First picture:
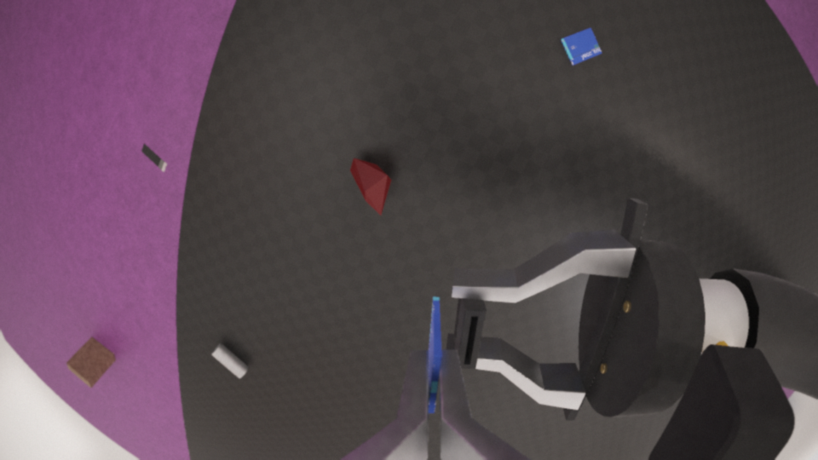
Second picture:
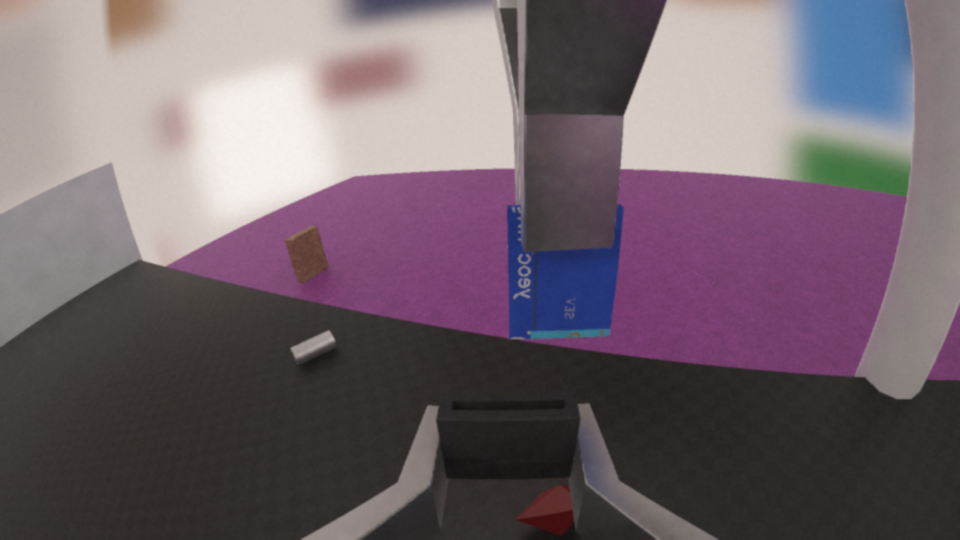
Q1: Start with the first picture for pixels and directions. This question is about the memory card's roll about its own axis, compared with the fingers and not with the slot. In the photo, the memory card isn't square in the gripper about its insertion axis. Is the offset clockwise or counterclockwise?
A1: Clockwise

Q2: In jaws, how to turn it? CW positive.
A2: -4.8°

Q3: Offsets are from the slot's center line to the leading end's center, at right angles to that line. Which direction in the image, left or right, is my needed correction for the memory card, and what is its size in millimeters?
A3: Right, 13.5 mm

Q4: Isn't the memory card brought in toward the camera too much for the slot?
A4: Yes
